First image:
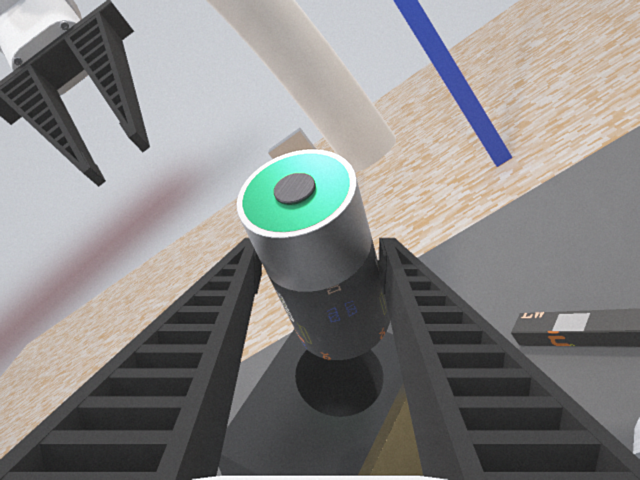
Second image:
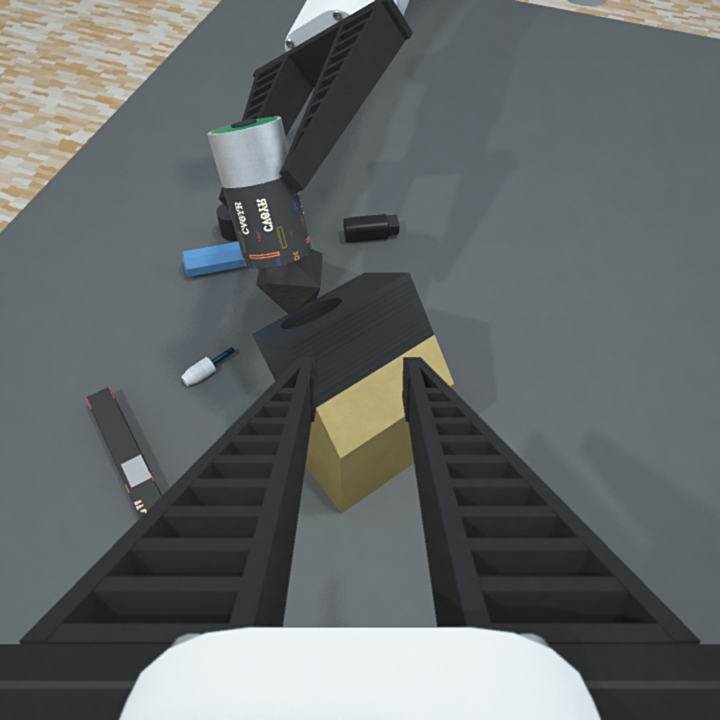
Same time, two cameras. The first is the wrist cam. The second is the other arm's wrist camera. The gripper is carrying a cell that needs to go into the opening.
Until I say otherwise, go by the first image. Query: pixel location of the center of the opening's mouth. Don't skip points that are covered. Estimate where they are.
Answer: (339, 375)

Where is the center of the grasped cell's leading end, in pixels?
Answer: (343, 317)

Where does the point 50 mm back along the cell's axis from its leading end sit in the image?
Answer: (305, 218)

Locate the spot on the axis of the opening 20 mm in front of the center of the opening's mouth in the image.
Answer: (340, 346)

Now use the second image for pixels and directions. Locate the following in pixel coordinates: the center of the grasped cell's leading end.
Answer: (278, 256)

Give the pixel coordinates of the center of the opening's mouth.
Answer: (311, 313)

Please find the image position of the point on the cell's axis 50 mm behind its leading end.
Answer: (250, 150)

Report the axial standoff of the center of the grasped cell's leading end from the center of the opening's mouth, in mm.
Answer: 32.5 mm

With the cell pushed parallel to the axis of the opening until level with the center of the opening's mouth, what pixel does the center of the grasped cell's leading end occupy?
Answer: (306, 316)

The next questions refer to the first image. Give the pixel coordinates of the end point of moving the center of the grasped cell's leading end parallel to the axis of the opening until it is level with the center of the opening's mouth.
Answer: (340, 366)

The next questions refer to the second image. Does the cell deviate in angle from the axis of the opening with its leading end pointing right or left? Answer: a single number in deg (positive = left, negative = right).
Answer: 10.2

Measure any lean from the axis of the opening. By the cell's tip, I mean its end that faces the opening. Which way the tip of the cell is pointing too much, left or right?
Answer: It points too much to the left.

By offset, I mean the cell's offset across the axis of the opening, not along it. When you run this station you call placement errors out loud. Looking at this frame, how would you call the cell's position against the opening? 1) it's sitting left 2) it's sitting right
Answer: 1

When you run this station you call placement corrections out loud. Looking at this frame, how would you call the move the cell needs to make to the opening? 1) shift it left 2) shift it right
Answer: 2

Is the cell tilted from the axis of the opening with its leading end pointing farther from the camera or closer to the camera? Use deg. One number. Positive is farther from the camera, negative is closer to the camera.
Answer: 9.3

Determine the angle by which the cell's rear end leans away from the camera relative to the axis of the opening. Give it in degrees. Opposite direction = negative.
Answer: -9.3

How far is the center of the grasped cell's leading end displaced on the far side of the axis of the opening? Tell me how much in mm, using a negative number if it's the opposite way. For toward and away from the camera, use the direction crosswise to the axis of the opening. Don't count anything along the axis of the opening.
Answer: -2.3

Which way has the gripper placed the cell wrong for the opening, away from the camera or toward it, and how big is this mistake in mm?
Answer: Toward the camera, 2.3 mm.
